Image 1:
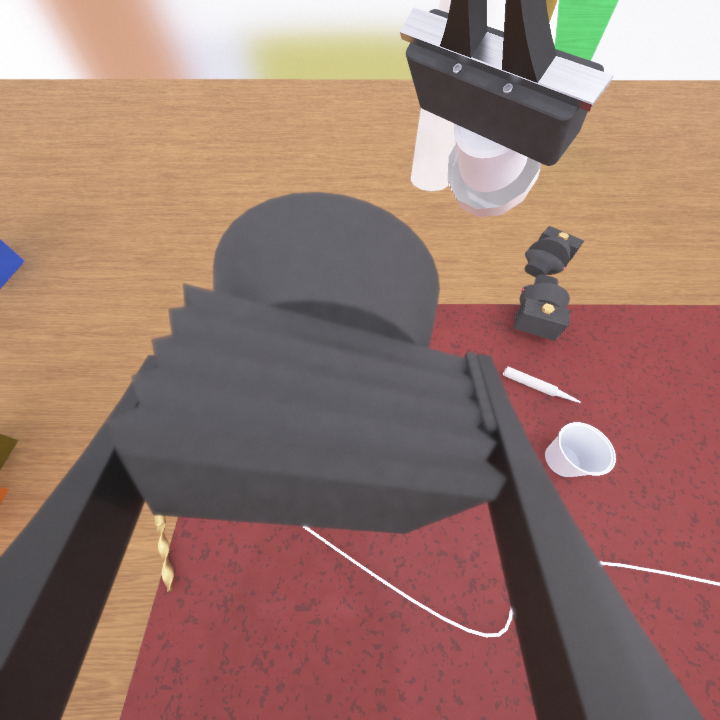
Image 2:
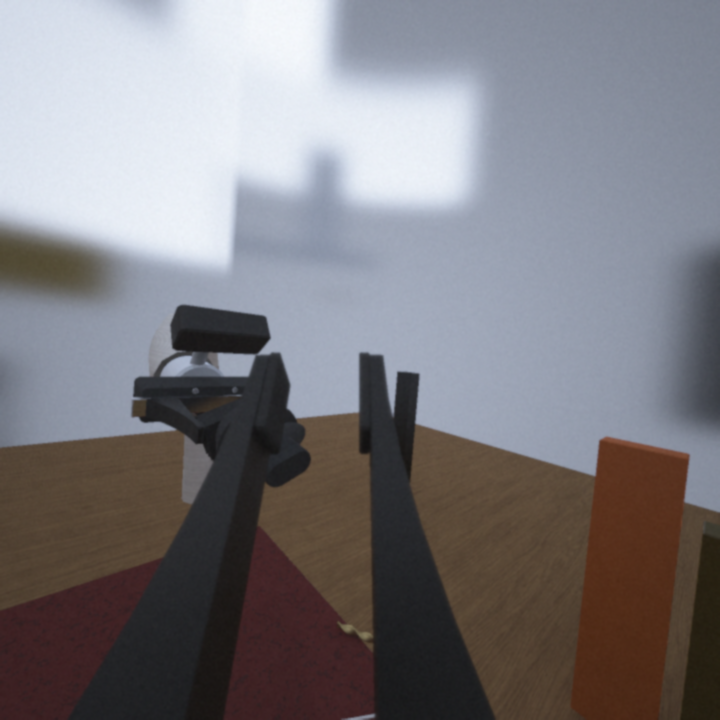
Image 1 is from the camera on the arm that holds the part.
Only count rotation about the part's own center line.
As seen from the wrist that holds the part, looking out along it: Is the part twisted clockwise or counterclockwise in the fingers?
Clockwise

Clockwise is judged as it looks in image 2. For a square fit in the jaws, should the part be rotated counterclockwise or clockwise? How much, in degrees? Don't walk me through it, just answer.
Clockwise, 20.8°
